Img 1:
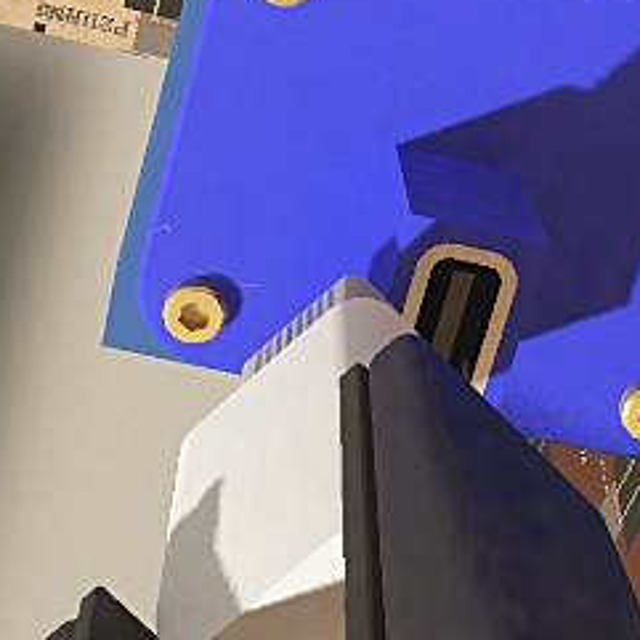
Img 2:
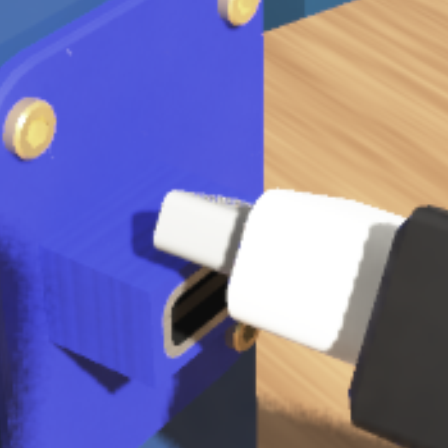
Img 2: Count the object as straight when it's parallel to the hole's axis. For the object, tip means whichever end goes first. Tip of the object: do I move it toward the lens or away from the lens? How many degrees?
Toward the lens, 2°

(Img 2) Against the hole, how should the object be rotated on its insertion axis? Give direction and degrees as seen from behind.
Anticlockwise 32°

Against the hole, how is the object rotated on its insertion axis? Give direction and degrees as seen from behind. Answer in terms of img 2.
Clockwise 32°

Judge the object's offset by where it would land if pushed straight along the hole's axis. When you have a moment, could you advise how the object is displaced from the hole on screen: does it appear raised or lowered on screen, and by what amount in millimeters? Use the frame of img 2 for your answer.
Raised, 5.4 mm

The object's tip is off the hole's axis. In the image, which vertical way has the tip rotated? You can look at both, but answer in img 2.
Down

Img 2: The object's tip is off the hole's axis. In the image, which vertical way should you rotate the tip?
Up

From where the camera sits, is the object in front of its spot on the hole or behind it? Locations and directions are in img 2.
in front
